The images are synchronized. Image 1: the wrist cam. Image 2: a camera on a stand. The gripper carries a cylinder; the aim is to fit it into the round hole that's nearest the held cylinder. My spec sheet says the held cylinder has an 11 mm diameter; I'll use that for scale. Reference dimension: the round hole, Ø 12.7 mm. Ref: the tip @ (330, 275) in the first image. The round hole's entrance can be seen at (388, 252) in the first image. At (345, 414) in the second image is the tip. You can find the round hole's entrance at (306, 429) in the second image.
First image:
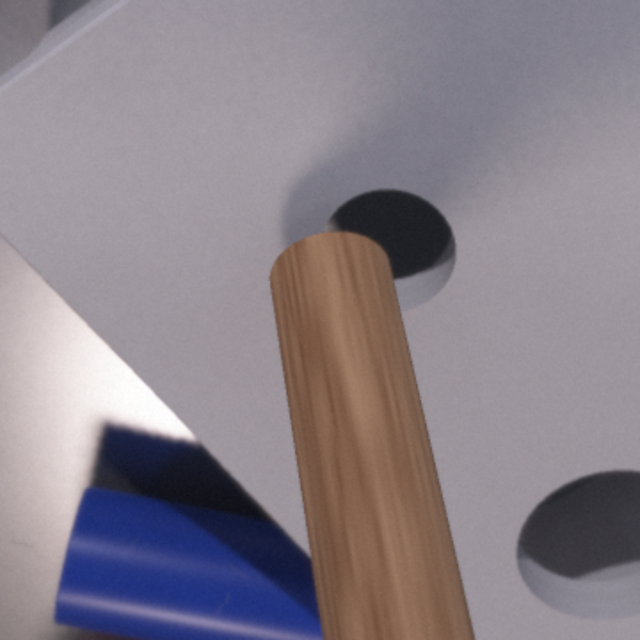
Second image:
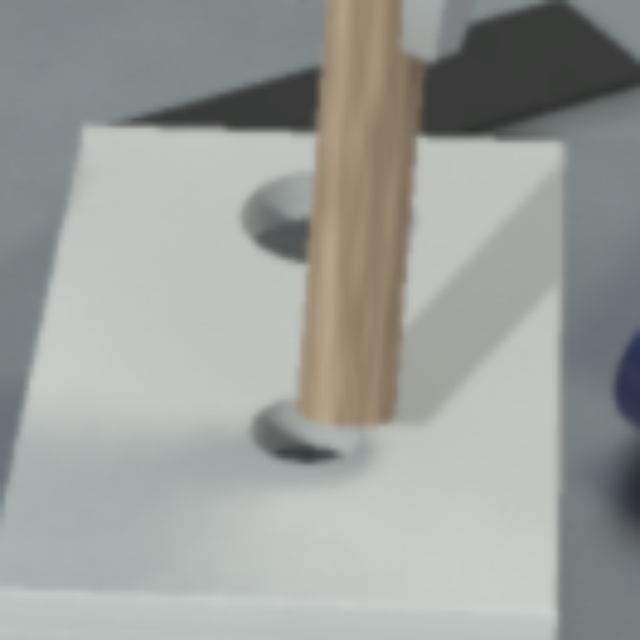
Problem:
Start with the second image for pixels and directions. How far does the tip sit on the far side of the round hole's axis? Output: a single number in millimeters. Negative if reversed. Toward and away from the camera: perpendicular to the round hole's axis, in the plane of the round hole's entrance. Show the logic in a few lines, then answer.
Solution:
The second image: tip at (345, 414), round hole at (306, 429)
The first image: tip at (330, 275), round hole at (388, 252)
Let g be the gap along the axis, d the offset away from the second image's camera, and s the offset to the right in the second image
s ≈ 4.3 mm
In the second image it looks 1.7 mm out along the axis: 0.81 g + 0.59 d = 1.7
In the first image it looks -5.2 mm across the axis (right is positive): 0.62 d - 0.79 s = -5.2
Solving: g = 4.2 mm, d = -2.9 mm
So: -2.9
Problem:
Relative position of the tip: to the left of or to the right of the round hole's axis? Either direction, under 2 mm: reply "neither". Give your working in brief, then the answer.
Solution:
Tip at (345, 414), round hole at (306, 429)
Gap along the axis ≈ 4.2 mm
Pushed straight in, it lands at (345, 445)
Its miss has a component of 38.7 px to the right
Scale that way ≈ 8.98 px/mm
Offset = 38.7 / 8.98 = 4.3 mm
So: Right
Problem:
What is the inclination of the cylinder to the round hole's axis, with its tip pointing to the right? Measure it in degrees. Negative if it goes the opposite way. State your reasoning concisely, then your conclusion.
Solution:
Tip at (345, 414)
30 mm back along its center line: (366, 145)
If it were straight, that would be at (347, 182)
The difference has a component of 20.3 px to the right
At about 9.34 px/mm, that's 20.3 / 9.34 = 2.2 mm
Its back end leans asin(2.2 / 30) = 4° that way, so its tip points to the left
So: -4
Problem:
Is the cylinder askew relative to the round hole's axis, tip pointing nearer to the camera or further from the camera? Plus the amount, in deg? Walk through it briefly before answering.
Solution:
If it were straight, the cylinder would be seen about 54° from end-on
It's seen about 75° from end-on
Its back end leans 75 - 54 = 21° further from the camera, so its tip points nearer to the camera
So: Nearer, 21°
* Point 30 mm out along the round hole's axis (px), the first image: (388, 433)
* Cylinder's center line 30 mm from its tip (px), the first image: (383, 557)
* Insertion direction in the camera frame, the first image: [-0.07, -0.57, 0.82]
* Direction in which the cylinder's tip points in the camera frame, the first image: [-0.21, -0.80, 0.56]
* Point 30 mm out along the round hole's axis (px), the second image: (306, 200)
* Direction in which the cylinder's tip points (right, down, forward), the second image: [-0.09, 0.96, 0.26]
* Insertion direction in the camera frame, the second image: [-0.03, 0.81, 0.59]
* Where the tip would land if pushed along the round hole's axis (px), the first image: (332, 255)
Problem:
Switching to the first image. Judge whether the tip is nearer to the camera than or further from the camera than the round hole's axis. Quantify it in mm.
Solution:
Further, 0.6 mm
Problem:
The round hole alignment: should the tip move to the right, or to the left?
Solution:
Right
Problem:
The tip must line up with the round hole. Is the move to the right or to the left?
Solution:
Right
